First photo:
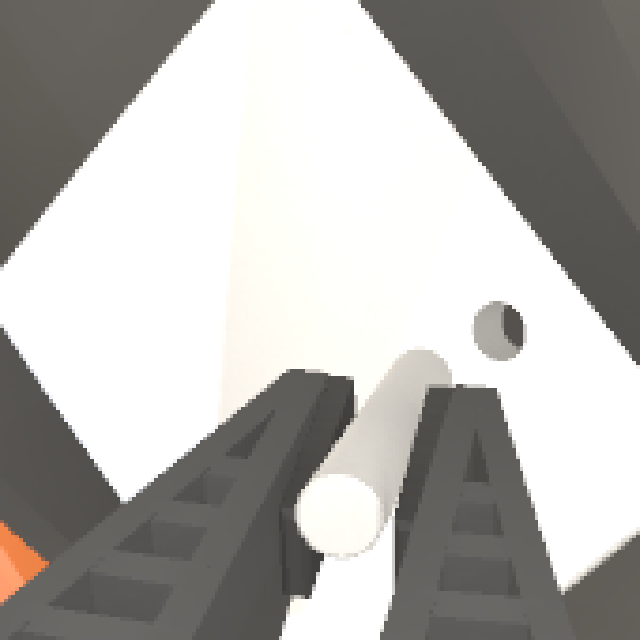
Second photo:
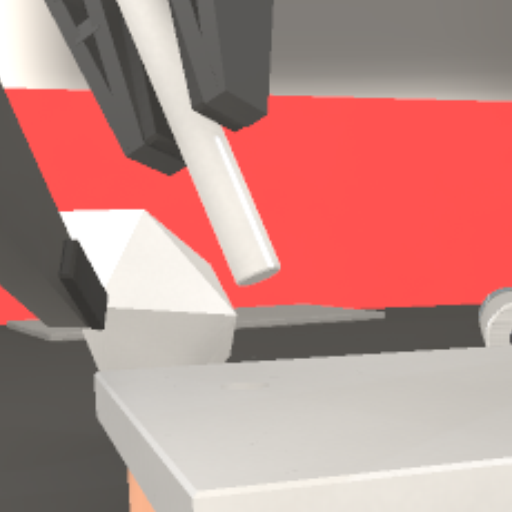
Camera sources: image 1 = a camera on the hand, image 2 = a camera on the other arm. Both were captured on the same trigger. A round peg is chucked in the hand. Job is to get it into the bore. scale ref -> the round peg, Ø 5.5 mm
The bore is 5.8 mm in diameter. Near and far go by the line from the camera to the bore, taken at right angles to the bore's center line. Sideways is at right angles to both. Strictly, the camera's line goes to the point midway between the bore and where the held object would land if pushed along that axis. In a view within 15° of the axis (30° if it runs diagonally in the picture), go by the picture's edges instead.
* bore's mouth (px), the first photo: (498, 331)
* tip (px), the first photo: (421, 378)
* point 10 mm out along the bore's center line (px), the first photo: (444, 347)
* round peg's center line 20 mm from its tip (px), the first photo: (387, 435)
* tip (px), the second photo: (259, 277)
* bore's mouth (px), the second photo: (245, 386)
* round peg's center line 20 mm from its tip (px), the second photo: (193, 120)
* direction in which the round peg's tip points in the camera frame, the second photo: [0.39, 0.92, -0.05]
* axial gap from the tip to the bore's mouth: 12.3 mm
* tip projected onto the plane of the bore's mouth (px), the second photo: (263, 383)
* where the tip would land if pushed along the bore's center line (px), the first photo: (489, 357)
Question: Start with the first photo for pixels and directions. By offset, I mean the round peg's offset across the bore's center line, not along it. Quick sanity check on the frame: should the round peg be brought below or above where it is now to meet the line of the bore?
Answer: Above
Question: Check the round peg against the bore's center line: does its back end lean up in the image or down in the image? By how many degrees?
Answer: 9.4° down
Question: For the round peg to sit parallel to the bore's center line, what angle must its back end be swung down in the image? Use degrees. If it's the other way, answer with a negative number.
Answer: -9.4
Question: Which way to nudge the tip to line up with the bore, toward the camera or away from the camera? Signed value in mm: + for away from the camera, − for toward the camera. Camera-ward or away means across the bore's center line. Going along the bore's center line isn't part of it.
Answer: -1.8
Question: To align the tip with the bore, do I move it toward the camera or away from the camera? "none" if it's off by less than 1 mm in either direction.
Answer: toward
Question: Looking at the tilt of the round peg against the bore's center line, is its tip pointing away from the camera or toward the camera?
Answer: away
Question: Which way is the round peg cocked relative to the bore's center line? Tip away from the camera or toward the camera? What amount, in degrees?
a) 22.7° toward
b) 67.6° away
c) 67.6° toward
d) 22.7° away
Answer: d
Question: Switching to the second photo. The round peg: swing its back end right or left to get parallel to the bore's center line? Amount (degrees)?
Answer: 20.4° right
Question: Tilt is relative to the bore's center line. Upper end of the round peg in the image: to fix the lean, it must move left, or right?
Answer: right
